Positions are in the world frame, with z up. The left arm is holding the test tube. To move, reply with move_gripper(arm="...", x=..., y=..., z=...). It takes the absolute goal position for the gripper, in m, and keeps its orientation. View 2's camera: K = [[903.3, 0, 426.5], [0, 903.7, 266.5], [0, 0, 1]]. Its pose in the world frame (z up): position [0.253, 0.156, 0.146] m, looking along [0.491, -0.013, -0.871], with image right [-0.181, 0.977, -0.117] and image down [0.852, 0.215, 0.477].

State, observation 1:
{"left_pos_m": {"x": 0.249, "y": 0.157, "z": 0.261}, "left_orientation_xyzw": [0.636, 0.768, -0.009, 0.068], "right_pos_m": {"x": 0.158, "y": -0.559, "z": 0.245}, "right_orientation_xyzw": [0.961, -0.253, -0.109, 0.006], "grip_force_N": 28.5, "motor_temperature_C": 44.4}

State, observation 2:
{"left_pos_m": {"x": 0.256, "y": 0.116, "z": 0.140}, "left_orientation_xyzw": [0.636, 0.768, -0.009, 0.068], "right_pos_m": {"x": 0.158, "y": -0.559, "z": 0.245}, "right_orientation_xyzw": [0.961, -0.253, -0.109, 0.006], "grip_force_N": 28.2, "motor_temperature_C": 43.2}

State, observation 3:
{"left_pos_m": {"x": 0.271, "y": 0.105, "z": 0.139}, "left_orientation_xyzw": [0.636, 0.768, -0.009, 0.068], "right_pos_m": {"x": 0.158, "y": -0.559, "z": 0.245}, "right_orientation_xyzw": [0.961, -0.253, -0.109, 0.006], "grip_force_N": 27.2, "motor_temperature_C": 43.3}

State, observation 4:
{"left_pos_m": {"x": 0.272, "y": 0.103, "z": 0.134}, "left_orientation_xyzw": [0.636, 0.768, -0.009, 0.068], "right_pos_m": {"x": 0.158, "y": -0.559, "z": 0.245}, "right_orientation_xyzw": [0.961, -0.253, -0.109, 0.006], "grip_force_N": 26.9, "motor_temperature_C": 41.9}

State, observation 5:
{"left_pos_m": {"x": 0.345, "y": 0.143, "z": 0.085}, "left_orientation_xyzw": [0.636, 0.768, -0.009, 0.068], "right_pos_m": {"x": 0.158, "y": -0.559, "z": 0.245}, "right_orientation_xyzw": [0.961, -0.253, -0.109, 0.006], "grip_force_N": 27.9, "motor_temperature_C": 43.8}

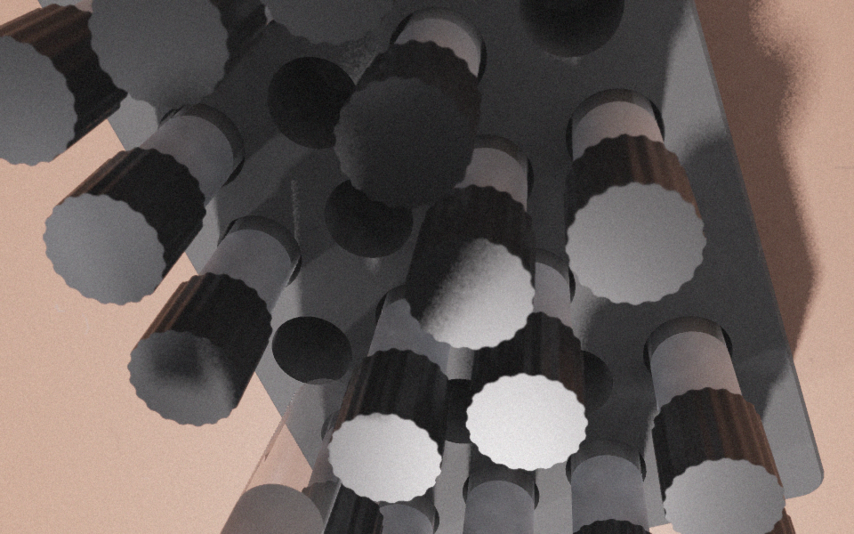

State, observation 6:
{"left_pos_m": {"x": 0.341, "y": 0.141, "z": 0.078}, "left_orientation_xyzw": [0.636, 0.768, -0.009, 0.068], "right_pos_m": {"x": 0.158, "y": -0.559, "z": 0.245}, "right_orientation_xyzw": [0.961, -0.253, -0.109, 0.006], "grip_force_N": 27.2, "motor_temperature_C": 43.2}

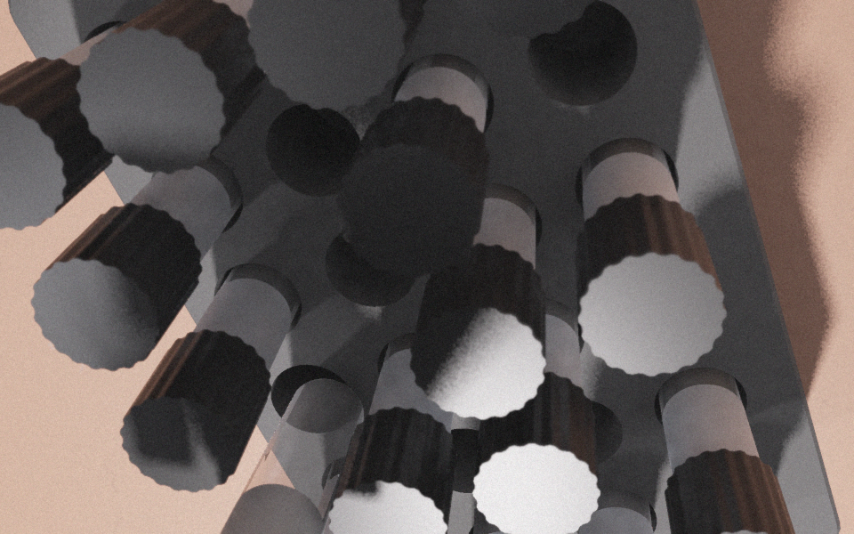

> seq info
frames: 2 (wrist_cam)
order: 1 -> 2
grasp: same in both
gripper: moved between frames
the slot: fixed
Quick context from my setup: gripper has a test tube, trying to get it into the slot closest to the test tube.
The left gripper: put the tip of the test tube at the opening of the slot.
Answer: move_gripper(arm="left", x=0.342, y=0.138, z=0.076)
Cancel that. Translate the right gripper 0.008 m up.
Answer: move_gripper(arm="right", x=0.158, y=-0.559, z=0.253)
